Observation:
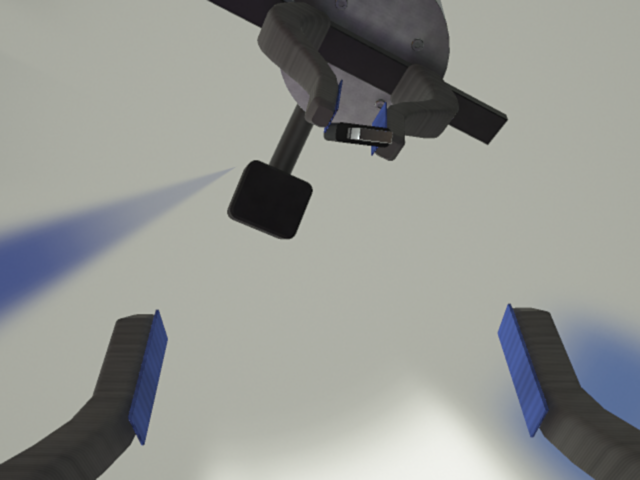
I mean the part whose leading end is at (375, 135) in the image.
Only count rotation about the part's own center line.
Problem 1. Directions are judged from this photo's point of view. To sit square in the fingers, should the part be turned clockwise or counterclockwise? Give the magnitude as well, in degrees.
clockwise, 18.4°

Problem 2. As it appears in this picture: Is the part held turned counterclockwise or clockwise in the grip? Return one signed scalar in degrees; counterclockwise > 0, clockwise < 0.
18.4
